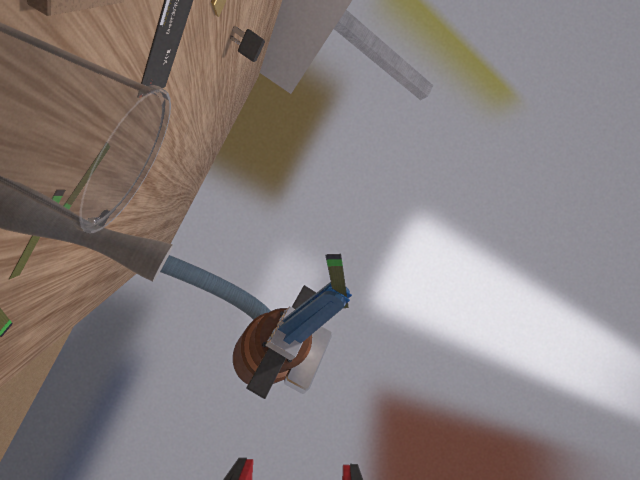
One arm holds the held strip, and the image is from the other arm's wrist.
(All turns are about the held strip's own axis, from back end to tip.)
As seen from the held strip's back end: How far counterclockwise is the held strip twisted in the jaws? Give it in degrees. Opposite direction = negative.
-19.7
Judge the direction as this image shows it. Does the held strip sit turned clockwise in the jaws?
no
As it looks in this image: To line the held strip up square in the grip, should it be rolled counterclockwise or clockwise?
clockwise
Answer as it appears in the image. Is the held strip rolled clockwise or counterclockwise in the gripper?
counterclockwise
